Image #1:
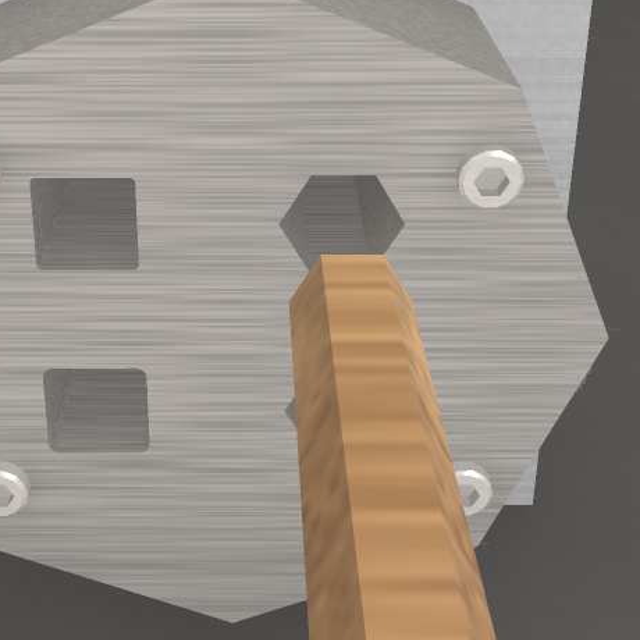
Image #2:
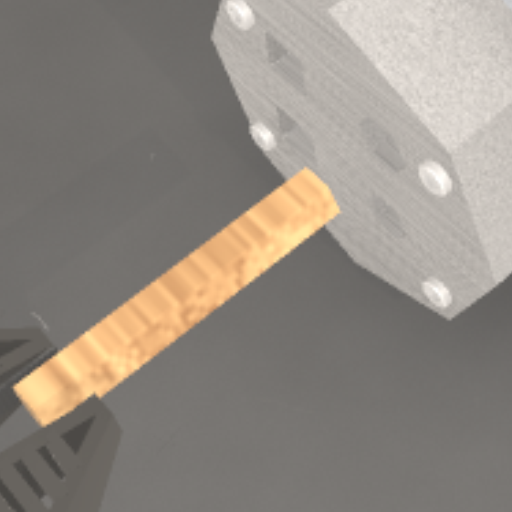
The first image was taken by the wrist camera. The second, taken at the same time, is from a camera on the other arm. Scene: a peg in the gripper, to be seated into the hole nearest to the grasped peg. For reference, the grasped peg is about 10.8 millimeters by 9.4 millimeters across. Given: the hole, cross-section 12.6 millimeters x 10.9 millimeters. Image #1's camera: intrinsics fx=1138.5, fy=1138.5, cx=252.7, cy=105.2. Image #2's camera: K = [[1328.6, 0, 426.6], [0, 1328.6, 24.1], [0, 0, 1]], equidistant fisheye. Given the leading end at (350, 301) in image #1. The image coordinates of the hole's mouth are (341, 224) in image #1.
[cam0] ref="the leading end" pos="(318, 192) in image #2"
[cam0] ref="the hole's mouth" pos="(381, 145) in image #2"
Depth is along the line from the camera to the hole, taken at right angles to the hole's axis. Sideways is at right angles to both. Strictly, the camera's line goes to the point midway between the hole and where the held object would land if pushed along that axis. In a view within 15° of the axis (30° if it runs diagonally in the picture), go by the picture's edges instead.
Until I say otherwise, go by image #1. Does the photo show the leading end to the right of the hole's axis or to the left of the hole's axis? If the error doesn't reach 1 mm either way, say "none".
none
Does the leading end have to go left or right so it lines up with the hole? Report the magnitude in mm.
0 mm
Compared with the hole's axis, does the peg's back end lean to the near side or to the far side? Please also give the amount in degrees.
near side, 1 degree
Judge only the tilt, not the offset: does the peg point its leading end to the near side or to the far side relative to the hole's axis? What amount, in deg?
far side, 1 degree
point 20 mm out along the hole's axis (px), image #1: (359, 339)
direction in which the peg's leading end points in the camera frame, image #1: [0.00, -0.37, 0.93]
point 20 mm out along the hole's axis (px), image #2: (293, 213)
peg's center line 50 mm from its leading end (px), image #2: (81, 373)
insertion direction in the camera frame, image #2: [0.72, -0.53, 0.45]
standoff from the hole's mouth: 14 mm
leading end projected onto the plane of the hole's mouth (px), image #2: (380, 144)
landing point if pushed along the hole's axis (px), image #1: (339, 224)
